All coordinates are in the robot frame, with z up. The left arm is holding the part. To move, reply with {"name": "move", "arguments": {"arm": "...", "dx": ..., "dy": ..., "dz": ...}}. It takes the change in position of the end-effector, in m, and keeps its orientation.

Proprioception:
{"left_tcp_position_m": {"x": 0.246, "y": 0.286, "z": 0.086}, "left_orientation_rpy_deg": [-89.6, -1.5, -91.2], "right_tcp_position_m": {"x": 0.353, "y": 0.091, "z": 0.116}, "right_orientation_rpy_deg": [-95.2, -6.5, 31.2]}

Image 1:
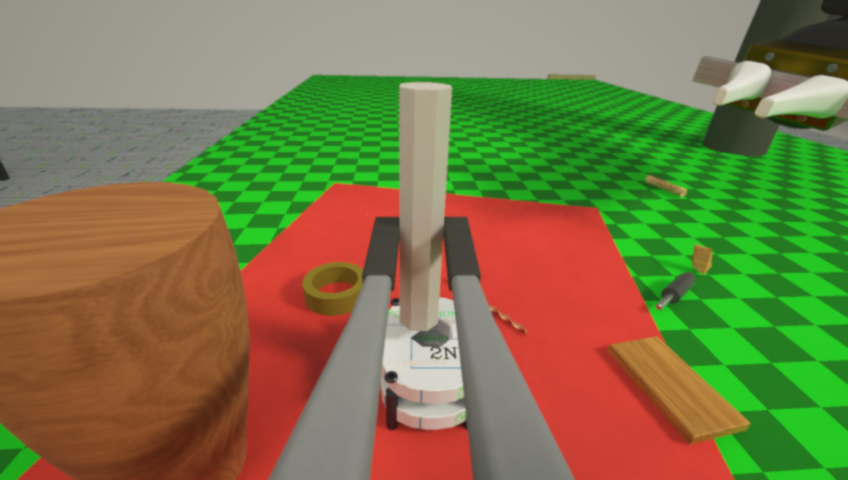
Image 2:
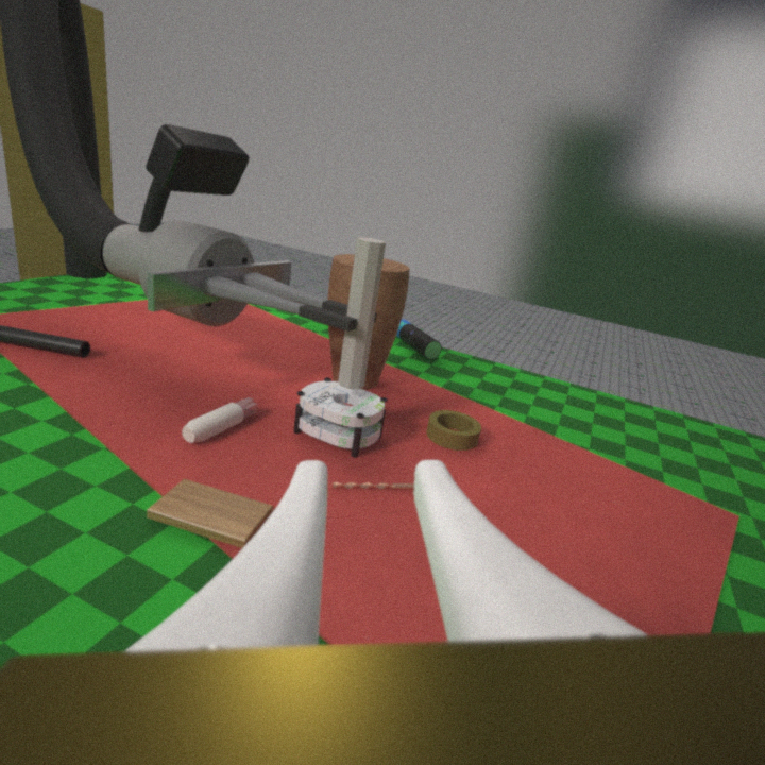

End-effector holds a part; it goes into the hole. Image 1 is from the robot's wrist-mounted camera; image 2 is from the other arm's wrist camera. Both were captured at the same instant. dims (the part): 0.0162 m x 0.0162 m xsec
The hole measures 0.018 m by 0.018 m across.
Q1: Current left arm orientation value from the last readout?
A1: [-89.6, -1.5, -91.2]
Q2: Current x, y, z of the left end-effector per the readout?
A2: {"x": 0.246, "y": 0.286, "z": 0.086}
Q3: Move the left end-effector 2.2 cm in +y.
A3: {"name": "move", "arguments": {"arm": "left", "dx": 0.000, "dy": 0.022, "dz": 0.000}}
